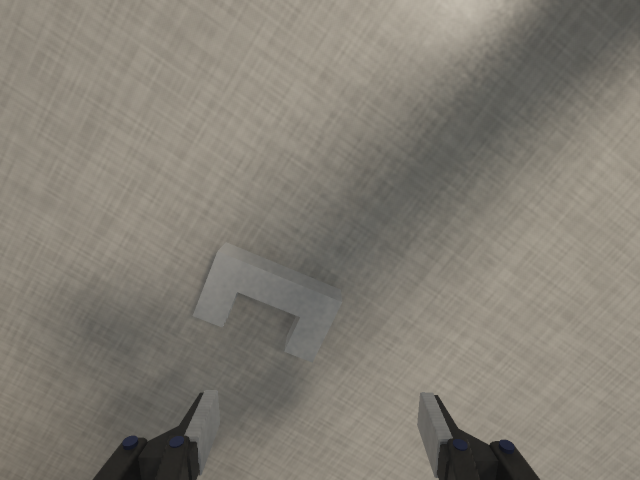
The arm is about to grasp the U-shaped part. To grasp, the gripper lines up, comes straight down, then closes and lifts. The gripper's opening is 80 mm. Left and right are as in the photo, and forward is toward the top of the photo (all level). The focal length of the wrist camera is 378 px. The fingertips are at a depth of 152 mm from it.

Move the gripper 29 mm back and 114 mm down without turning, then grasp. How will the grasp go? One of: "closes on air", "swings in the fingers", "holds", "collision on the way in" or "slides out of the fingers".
holds

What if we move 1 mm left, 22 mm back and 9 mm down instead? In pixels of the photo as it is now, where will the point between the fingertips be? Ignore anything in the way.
(316, 437)

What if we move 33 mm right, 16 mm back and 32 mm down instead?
(385, 390)

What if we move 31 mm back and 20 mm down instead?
(319, 434)

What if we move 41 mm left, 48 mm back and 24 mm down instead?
(236, 456)

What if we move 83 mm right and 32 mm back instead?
(514, 473)

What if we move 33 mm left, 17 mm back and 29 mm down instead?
(251, 396)
